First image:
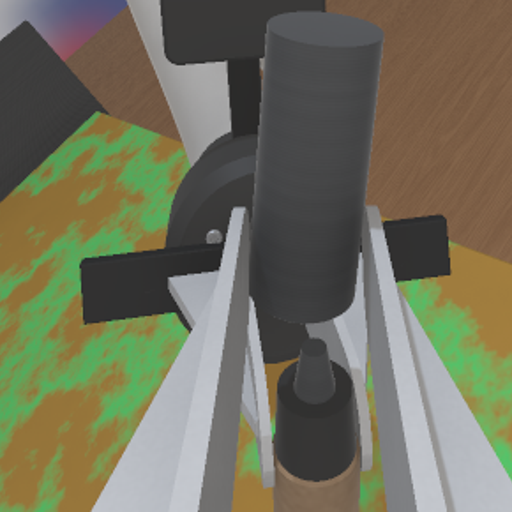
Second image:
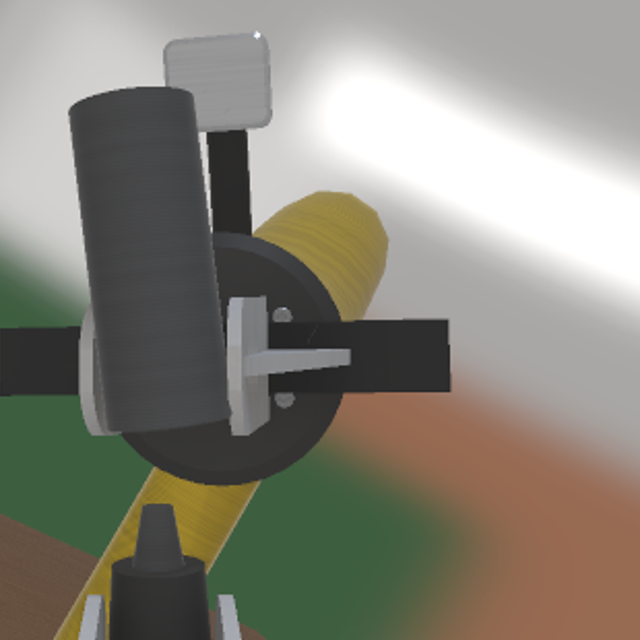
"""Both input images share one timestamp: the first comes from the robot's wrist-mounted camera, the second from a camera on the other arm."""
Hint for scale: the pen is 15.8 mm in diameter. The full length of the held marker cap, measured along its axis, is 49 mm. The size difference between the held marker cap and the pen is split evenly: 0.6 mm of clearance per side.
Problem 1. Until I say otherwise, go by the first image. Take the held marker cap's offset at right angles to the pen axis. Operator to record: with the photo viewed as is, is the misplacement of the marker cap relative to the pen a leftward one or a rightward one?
Leftward

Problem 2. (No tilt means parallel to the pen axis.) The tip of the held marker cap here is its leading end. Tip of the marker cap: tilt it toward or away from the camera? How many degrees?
Away, 2°

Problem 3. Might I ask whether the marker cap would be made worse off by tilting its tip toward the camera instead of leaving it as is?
Yes

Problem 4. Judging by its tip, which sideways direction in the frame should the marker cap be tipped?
Right
